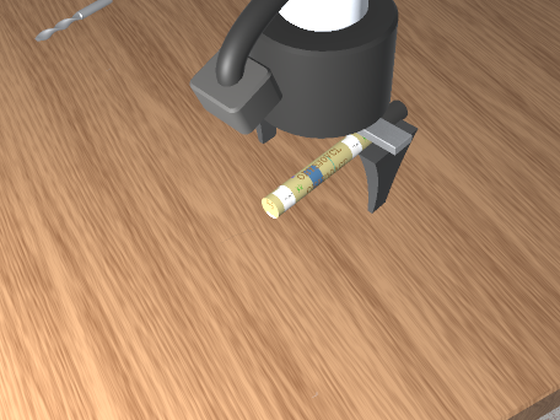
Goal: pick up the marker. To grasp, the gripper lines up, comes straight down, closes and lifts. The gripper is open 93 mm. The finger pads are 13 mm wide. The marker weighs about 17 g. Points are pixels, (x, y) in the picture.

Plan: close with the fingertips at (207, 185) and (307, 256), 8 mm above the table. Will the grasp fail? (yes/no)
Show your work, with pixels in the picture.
Way in: clear.
Between the pads: nothing. They close 7 mm to the side of it.
Answer: yes
